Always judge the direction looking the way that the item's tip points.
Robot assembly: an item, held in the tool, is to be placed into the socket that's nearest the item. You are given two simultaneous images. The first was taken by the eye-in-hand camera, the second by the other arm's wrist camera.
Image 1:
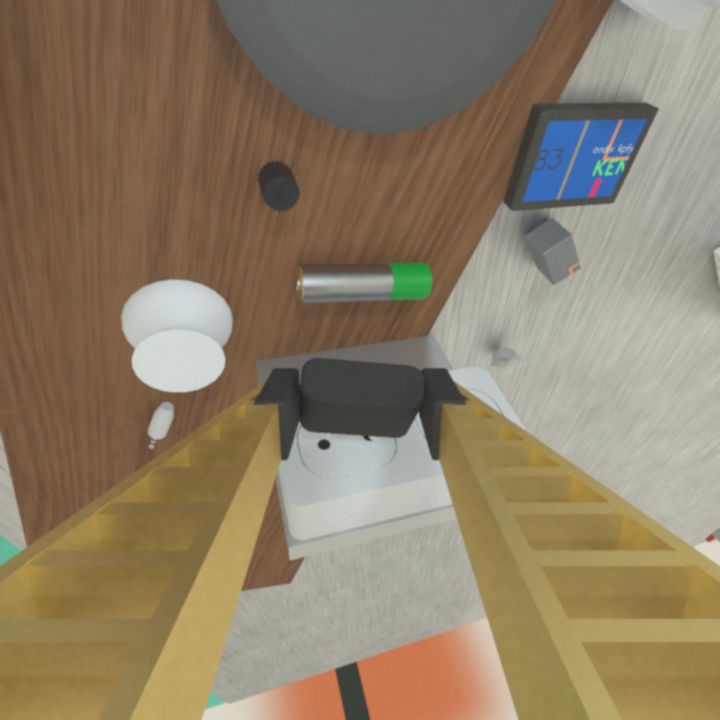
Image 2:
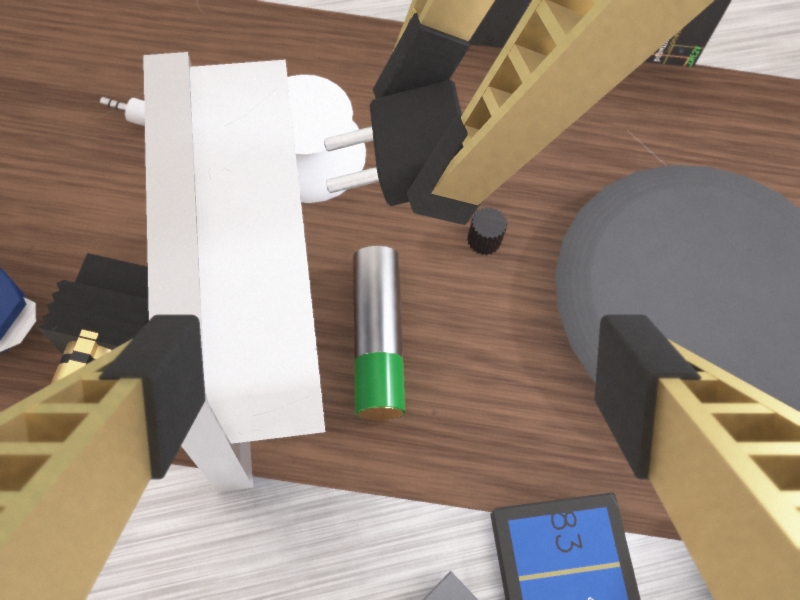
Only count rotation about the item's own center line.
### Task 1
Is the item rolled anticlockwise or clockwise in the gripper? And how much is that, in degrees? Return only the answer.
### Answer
Clockwise, 1°
